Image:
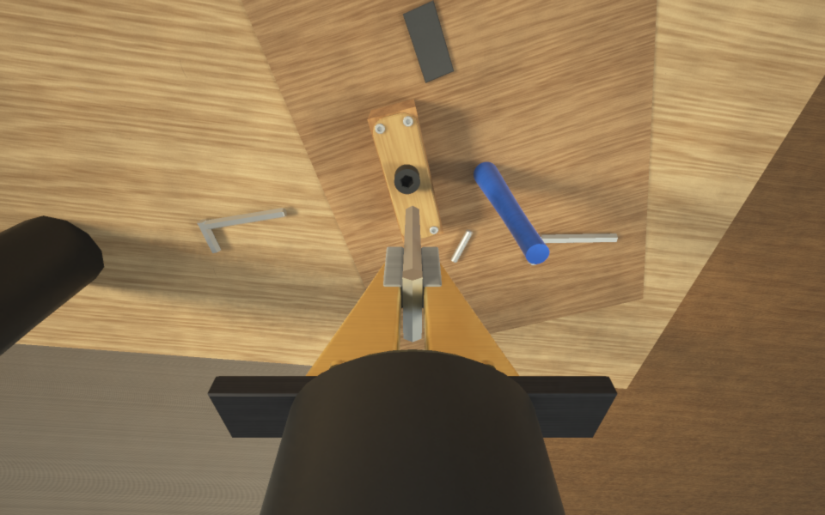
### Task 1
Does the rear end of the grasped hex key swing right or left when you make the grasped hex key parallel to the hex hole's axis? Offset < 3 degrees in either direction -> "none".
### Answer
none
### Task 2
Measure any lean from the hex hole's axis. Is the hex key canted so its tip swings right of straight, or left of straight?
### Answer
Right
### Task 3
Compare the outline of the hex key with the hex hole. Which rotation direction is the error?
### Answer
Clockwise
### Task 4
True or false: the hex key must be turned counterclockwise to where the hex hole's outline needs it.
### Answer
True
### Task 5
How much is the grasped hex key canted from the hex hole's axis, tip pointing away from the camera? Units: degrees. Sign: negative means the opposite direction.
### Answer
1.4
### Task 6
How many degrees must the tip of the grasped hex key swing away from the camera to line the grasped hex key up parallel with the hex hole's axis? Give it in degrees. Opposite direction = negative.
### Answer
-1.4
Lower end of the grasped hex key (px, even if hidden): (412, 212)
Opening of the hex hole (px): (407, 181)
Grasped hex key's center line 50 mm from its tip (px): (412, 259)
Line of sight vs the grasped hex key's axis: 22.1 degrees
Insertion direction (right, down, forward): [-0.03, -0.51, 0.86]
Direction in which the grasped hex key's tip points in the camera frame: [0.00, -0.49, 0.87]
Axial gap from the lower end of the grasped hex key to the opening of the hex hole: 50.3 mm
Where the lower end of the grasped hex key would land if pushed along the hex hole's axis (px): (410, 181)
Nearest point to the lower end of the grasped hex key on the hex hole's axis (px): (408, 213)
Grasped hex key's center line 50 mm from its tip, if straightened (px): (415, 261)
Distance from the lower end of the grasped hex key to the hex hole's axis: 2.0 mm
